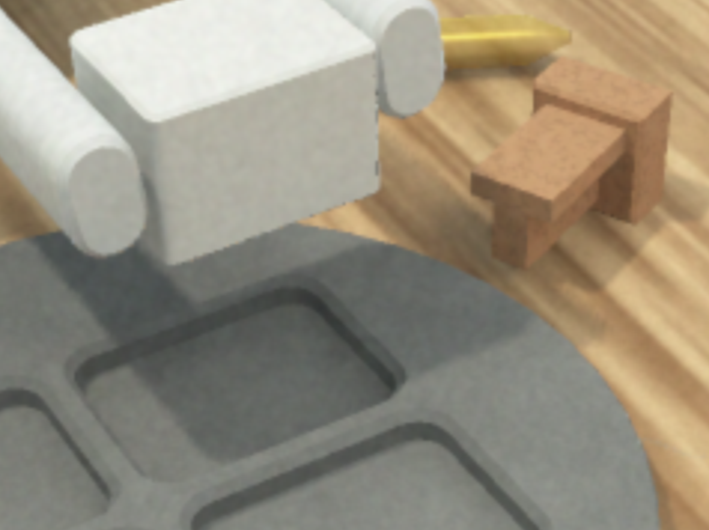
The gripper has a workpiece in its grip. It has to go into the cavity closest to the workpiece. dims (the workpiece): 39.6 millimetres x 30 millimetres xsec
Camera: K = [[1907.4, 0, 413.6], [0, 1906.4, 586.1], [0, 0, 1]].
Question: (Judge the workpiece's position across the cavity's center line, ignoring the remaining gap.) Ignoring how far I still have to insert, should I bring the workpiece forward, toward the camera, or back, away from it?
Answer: I should bring it forward.

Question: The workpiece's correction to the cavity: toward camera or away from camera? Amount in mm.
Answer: Toward camera, 13.1 mm.

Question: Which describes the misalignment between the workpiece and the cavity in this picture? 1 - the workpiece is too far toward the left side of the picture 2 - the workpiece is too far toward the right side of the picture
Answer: 2

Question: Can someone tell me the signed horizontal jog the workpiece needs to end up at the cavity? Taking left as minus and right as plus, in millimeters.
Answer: -3.1 mm

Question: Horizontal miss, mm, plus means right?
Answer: 3.1 mm
